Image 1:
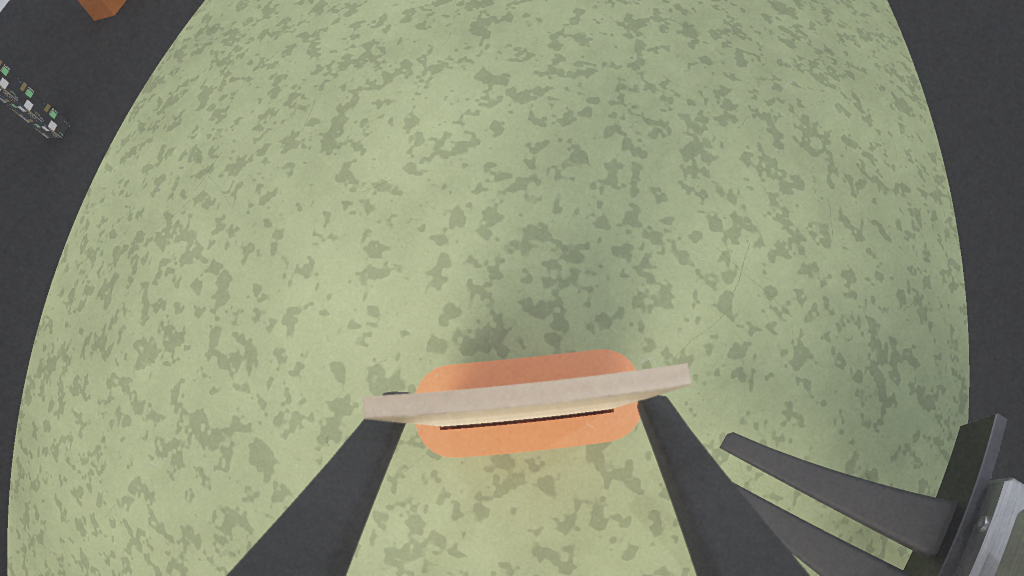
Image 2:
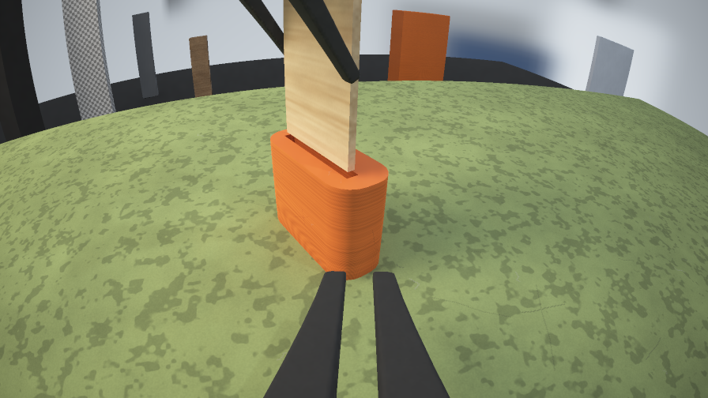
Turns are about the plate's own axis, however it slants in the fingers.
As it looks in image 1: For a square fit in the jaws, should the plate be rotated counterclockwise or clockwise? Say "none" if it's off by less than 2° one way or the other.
clockwise
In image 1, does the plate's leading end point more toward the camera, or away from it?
away
